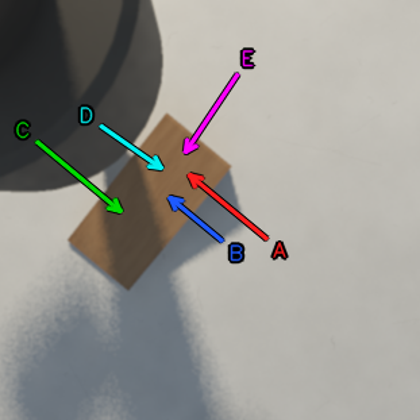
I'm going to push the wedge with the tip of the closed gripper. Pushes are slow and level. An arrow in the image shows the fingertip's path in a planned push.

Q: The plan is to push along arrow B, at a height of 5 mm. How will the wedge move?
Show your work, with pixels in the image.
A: The push goes from [221, 240] to [170, 198].
In the image, it goes mostly left.
The center of mass is at [160, 188].
The push's line passes through the center of mass.
Pushing left, through the center of mass, slides it with almost no turn.
Answer: It slides along with almost no turn.
